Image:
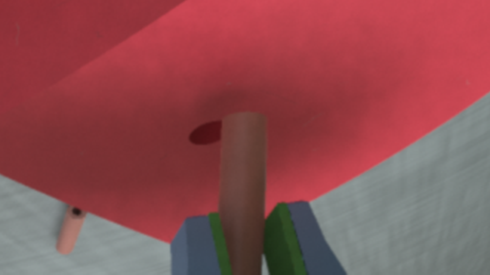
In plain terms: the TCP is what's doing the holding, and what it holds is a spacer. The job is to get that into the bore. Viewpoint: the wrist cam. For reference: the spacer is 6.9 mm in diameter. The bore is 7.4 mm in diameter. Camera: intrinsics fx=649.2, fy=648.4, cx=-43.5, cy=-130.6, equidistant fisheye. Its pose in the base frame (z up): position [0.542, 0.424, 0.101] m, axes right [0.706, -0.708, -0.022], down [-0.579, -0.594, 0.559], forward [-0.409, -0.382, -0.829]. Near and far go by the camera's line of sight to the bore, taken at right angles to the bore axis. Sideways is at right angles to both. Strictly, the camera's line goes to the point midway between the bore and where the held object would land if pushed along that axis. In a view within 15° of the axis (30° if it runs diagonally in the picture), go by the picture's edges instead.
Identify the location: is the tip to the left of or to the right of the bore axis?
Right
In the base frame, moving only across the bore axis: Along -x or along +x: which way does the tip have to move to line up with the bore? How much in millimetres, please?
9 mm -x
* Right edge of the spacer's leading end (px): (267,118)
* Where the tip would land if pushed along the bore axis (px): (235,91)
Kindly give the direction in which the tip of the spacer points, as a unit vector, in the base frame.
[0.32, 0.06, -0.95]
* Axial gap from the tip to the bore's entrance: 5 mm
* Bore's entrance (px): (210,133)
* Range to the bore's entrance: 11.3 cm
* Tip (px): (244,119)
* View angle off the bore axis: 60°
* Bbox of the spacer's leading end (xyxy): [222, 111, 267, 127]
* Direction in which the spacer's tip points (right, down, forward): [0.21, -0.75, 0.63]
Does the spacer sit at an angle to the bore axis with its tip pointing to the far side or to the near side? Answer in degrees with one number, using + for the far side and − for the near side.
-10
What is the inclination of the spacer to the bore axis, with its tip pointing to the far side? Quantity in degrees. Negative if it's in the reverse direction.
-10
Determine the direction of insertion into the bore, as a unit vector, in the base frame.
[0.00, 0.00, -1.00]
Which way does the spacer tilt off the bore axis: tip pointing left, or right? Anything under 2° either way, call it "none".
Right
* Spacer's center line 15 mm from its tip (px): (241,217)
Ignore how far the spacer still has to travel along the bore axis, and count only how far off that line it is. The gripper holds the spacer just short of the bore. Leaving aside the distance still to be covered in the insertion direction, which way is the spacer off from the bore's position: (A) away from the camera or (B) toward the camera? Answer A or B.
B
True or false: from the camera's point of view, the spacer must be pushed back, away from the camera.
True
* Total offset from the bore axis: 12 mm
